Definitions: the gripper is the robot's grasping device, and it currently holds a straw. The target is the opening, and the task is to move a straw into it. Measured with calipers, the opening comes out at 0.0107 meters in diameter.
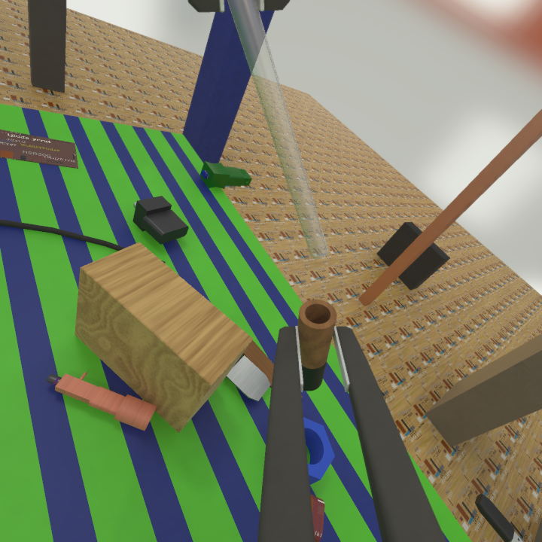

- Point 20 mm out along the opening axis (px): [323, 279]
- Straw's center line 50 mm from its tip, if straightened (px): [339, 108]
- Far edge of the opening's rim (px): [319, 304]
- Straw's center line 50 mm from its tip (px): [275, 112]
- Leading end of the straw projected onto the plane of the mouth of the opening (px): [312, 303]

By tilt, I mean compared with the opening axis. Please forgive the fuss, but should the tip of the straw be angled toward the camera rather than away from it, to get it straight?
No

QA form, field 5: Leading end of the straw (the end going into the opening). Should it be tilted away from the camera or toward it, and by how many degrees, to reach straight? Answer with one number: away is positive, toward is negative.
8°

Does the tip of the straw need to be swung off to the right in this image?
No.

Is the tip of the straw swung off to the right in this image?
Yes.

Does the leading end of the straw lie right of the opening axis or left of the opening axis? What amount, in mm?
Left, 2.7 mm

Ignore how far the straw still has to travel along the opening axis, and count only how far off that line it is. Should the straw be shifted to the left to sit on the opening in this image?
No
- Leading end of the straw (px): [319, 254]
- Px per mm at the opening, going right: 2.4
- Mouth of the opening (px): [317, 313]

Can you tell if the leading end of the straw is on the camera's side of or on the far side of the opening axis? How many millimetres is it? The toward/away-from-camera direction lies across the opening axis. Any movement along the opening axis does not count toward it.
Far side, 5.3 mm

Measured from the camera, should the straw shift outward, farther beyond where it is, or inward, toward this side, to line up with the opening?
Inward
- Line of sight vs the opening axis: 40 degrees
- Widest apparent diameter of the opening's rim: 26 px
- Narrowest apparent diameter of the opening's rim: 20 px
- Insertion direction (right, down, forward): [0.00, 0.73, 0.69]
